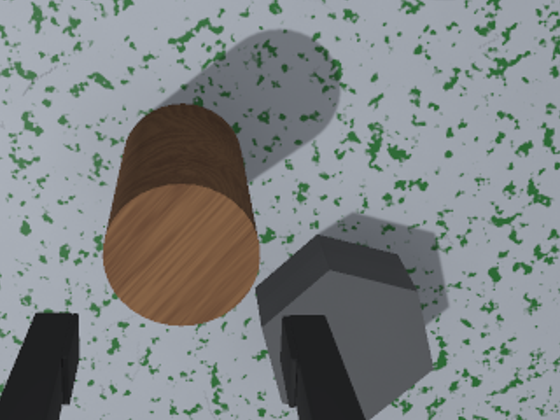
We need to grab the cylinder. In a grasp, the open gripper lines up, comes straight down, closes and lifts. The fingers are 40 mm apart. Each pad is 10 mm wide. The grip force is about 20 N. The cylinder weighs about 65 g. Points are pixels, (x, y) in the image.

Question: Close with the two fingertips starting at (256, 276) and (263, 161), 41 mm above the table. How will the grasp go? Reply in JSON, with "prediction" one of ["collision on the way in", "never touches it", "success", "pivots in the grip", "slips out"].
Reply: {"prediction": "slips out"}
